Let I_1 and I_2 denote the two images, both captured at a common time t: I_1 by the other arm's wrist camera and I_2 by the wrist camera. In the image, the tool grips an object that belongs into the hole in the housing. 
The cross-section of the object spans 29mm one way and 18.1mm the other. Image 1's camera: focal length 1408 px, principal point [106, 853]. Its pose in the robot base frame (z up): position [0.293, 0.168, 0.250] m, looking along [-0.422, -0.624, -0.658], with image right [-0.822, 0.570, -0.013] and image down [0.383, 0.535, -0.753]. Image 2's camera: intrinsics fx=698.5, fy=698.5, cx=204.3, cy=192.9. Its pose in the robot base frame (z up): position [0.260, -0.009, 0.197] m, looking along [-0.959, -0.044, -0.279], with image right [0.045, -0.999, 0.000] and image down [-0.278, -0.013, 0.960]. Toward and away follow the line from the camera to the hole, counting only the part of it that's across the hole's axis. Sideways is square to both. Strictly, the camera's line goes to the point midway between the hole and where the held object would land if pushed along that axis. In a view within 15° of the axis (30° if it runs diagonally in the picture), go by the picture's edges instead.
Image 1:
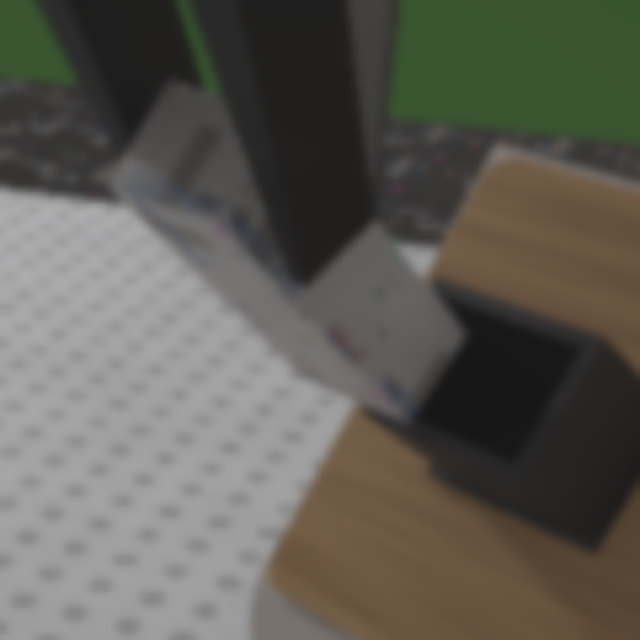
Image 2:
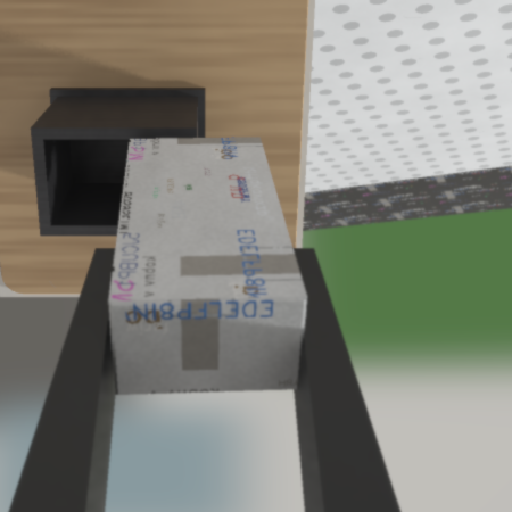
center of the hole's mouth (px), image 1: [475, 376]
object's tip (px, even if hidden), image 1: [380, 357]
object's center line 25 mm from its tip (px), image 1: [312, 281]
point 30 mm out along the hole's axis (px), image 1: [392, 305]
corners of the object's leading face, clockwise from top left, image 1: [354, 296], [464, 336], [408, 421], [303, 375]
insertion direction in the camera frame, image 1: [0.64, 0.13, 0.76]
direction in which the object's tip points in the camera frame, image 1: [0.61, 0.25, 0.75]
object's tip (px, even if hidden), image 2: [195, 173]
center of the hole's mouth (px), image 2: [116, 183]
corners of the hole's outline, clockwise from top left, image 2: [43, 139], [184, 139], [185, 225], [50, 225]
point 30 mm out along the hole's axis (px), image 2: [97, 236]
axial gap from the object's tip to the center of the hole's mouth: 3.0 mm
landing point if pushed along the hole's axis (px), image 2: [195, 169]
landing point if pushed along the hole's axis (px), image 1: [388, 363]

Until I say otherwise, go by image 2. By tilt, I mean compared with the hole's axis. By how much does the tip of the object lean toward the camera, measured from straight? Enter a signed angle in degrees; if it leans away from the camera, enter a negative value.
6°

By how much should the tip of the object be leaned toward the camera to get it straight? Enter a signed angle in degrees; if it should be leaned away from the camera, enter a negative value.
-6°

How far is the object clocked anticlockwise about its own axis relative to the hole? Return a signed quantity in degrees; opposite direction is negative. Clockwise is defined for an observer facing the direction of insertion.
0

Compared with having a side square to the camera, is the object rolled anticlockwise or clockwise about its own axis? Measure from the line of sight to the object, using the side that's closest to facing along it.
clockwise

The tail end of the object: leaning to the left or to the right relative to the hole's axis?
right

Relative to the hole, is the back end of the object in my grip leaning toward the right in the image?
Yes

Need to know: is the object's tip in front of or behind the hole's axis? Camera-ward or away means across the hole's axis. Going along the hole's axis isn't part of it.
in front

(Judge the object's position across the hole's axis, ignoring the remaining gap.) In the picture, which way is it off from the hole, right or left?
right

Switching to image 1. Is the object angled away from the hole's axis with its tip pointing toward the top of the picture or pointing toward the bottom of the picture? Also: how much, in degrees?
6° down

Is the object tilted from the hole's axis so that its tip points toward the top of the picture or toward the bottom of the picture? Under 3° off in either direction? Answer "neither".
down
